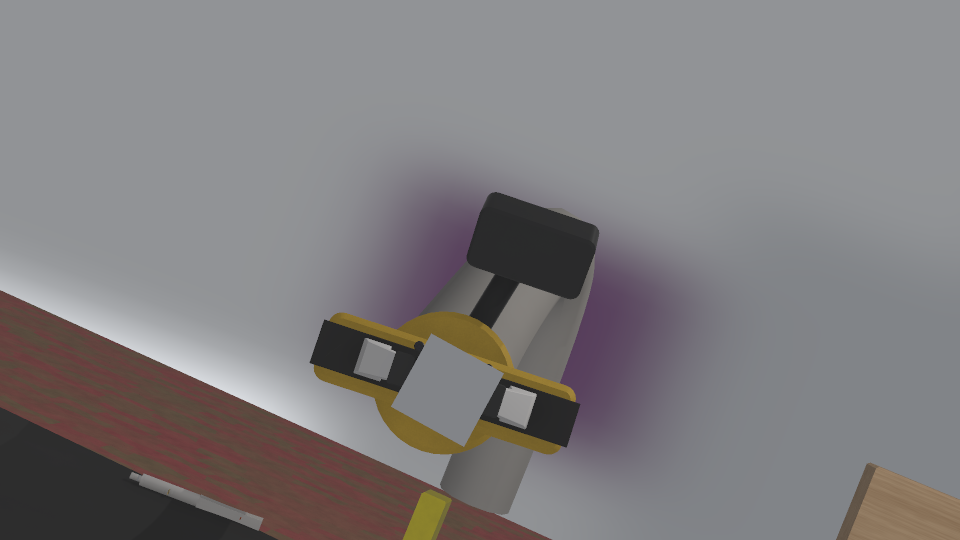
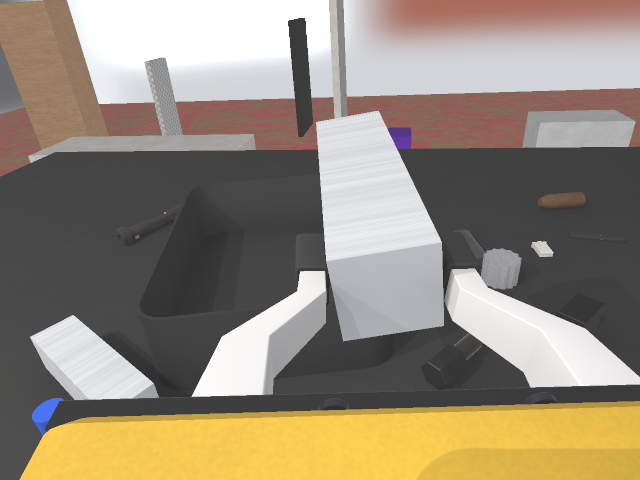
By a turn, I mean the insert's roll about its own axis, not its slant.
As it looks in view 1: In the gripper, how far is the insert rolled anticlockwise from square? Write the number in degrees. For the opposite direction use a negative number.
-11
